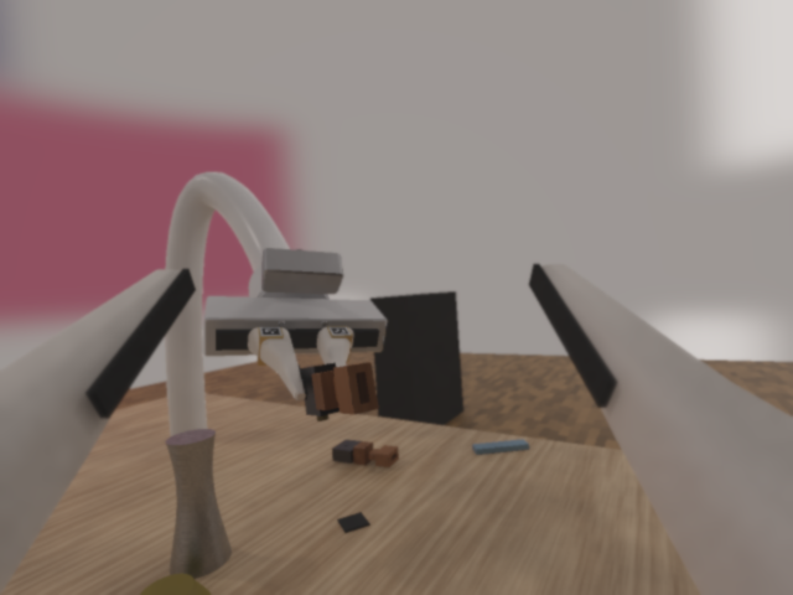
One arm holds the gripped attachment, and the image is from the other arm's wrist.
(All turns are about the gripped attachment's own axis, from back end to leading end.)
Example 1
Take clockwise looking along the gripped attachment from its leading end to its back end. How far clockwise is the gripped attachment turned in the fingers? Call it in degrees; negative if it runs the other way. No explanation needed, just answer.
-7.2
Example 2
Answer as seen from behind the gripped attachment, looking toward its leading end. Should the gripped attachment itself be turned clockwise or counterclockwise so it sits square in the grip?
Counterclockwise
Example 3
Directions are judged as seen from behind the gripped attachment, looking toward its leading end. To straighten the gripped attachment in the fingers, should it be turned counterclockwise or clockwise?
Counterclockwise
